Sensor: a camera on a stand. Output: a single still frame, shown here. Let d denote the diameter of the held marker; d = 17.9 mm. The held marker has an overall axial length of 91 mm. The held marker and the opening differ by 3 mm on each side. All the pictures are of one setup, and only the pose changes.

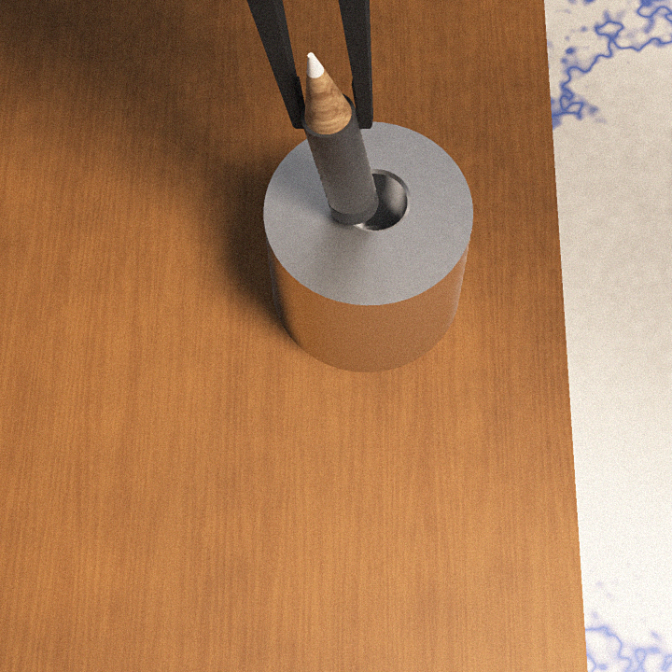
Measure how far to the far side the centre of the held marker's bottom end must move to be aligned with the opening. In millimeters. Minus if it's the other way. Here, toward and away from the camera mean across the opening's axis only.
5
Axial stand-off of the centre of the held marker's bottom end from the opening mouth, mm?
4 mm

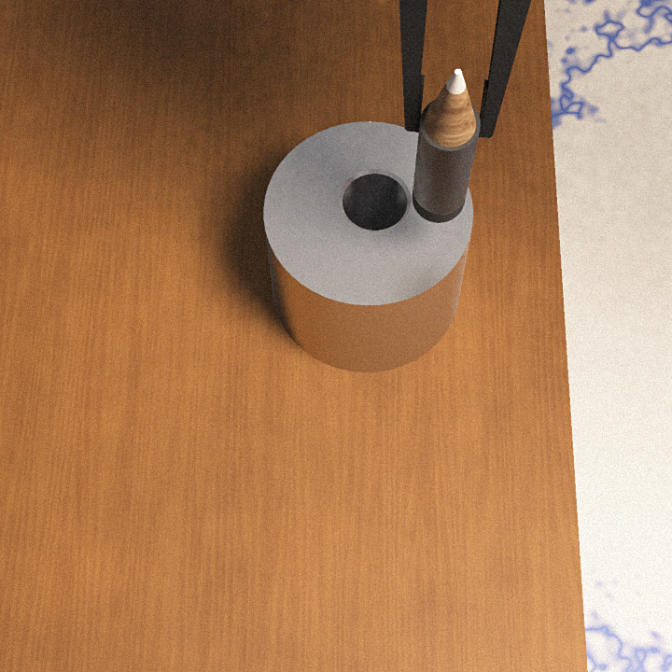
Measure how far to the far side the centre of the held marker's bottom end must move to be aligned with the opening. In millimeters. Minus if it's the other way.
17
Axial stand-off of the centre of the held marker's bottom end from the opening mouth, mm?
34 mm

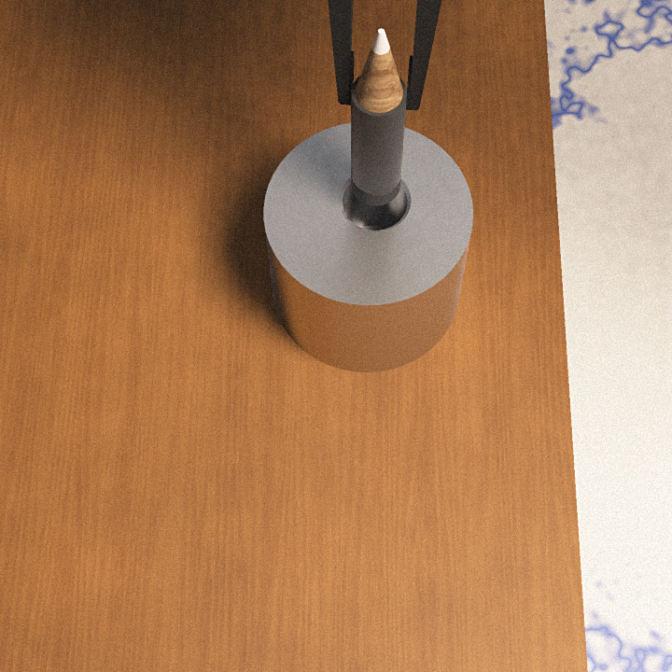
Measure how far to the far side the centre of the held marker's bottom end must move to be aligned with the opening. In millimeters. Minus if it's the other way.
0
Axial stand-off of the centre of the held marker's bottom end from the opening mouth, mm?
10 mm

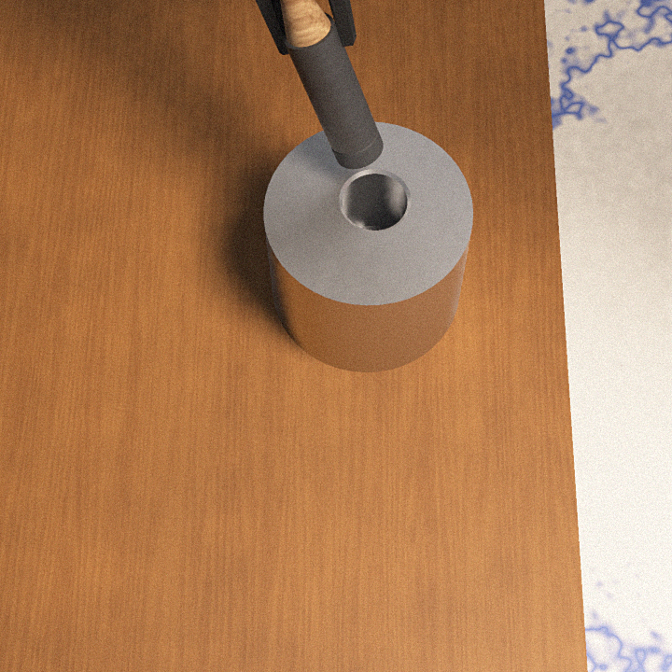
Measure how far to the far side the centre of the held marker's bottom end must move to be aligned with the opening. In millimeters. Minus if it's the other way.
-11
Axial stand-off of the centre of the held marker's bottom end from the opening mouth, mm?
15 mm

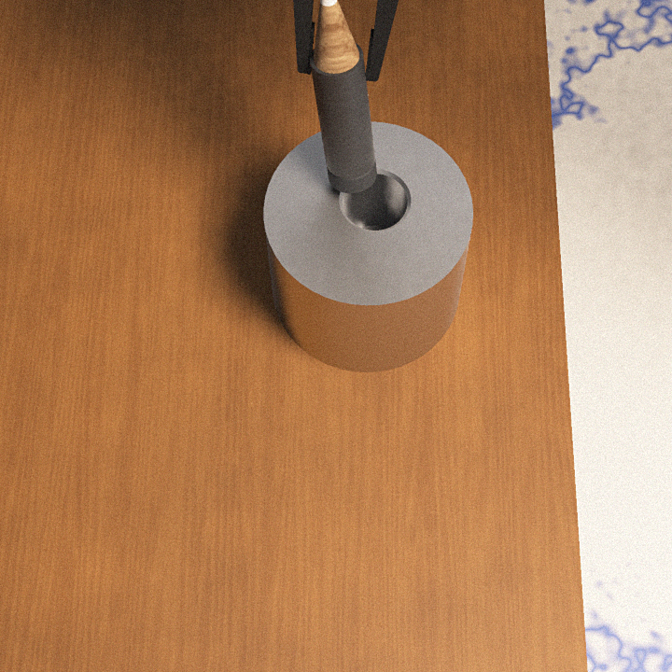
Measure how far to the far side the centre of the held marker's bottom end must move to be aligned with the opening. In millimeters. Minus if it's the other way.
-7
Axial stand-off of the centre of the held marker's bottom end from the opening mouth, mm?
5 mm

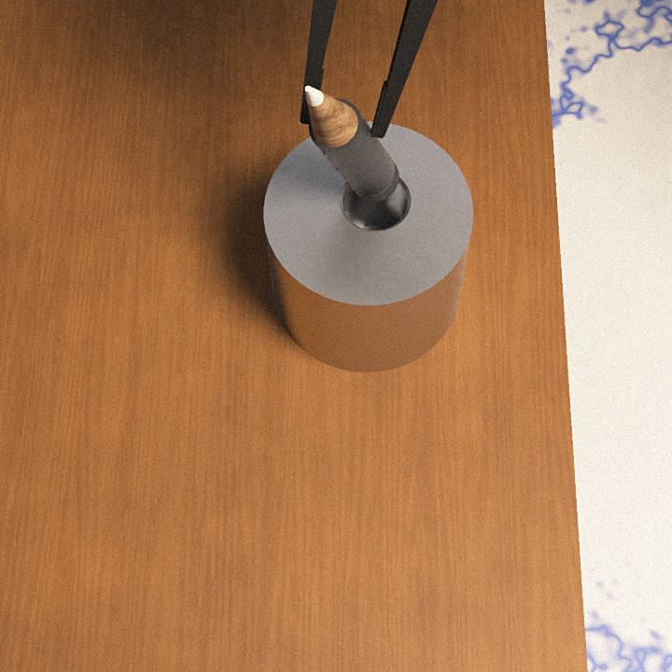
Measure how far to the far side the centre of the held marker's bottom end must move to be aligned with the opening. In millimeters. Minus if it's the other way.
-7
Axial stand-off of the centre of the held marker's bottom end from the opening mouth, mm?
4 mm

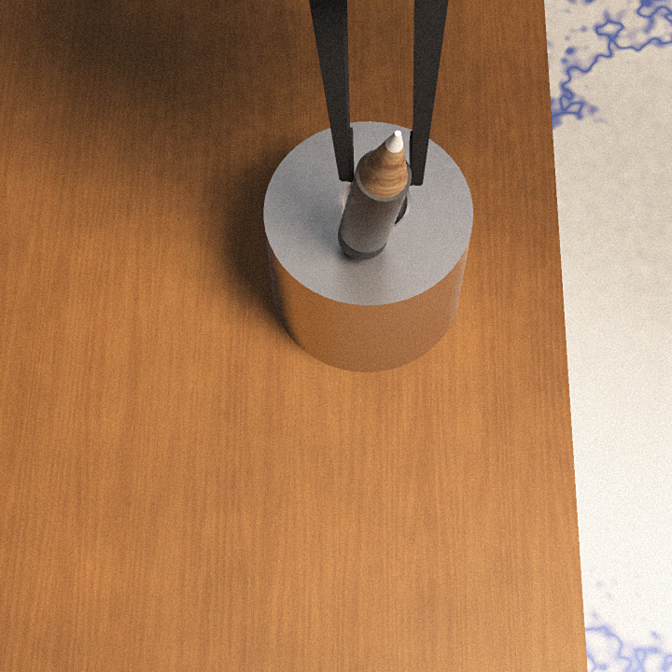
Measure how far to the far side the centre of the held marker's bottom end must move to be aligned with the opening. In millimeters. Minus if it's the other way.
19
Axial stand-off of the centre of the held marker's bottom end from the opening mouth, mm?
6 mm
